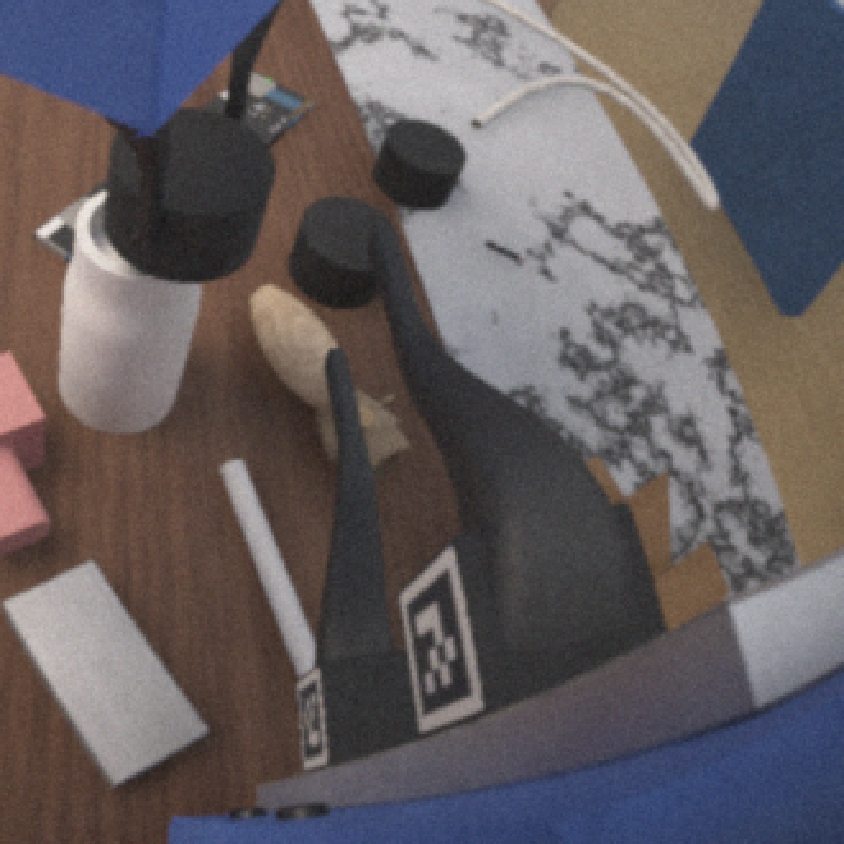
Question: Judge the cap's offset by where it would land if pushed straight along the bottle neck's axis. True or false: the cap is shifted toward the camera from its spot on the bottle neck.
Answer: True
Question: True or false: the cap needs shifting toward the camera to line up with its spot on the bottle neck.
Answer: False
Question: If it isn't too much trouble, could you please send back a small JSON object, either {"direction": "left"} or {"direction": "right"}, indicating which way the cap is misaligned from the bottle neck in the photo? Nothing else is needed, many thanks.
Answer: {"direction": "right"}
